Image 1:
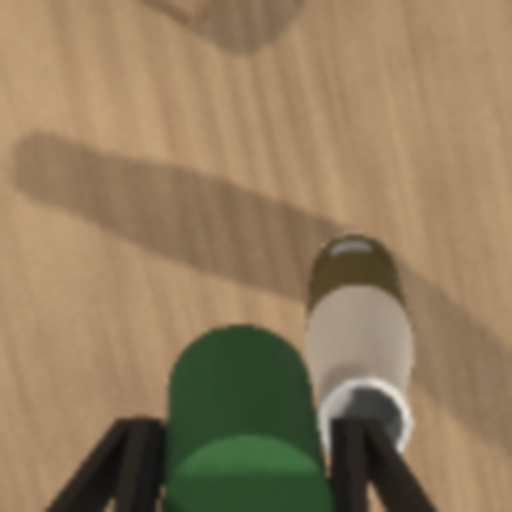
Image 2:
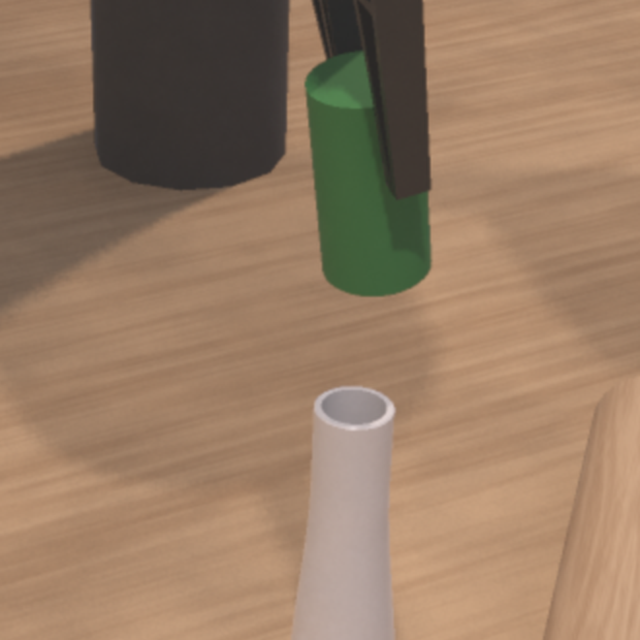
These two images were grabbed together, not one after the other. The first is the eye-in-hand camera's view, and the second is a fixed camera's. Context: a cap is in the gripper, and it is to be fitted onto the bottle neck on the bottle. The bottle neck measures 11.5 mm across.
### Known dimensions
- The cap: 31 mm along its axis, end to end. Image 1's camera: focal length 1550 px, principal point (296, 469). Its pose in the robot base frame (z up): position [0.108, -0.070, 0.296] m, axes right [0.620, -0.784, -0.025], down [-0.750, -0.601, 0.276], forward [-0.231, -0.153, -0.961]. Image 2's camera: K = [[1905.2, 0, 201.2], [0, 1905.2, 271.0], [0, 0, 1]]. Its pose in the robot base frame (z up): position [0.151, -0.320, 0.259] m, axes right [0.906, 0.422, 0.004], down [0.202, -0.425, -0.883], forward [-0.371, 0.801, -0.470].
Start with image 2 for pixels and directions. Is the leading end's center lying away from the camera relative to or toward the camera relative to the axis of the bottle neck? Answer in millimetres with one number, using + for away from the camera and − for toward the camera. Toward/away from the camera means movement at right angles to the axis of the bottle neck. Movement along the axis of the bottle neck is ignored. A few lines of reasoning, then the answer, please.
Image 2: leading end at (376, 266), bottle neck at (354, 406)
Image 1: leading end at (240, 392), bottle neck at (364, 424)
Let g be the gap along the axis, d the offset away from image 2's camera, and s the offset to the right in image 2
s ≈ 2.2 mm
In image 2 it looks 20.6 mm out along the axis: 0.85 g + 0.53 d = 20.6
In image 1 it looks -13.4 mm across the axis (right is positive): -0.92 d + 0.4 s = -13.4
Solving: g = 14.6 mm, d = 15.5 mm
Answer: 15.5
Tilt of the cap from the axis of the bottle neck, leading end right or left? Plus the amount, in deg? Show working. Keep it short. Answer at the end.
Leading end at (376, 266)
30 mm back along its center line: (363, 86)
If it were straight, that would be at (387, 74)
The difference has a component of 23.0 px left
At about 7.29 px/mm, that's 23.0 / 7.29 = 3.2 mm
Its rear end leans asin(3.2 / 30) = 6° that way, so its leading end points right
Answer: 6° right
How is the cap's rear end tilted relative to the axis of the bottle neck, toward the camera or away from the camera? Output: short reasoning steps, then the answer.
If it were straight, the cap would be seen about 62° from end-on
It's seen about 55° from end-on
Its rear end leans 62 - 55 = 7° toward the camera, so its leading end points away from the camera
Answer: Toward
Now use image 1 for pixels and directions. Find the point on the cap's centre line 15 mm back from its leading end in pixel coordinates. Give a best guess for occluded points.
(243, 446)
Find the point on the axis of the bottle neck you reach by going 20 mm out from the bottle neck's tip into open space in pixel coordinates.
(367, 470)
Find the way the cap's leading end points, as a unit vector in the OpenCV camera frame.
[-0.06, -0.41, 0.91]
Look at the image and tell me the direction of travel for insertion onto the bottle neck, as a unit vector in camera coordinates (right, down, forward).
[0.02, -0.28, 0.96]
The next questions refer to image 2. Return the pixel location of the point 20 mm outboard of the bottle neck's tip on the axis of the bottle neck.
(360, 283)
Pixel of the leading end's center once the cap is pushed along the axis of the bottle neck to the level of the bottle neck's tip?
(372, 352)
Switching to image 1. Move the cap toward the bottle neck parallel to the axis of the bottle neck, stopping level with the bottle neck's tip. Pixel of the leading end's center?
(247, 364)
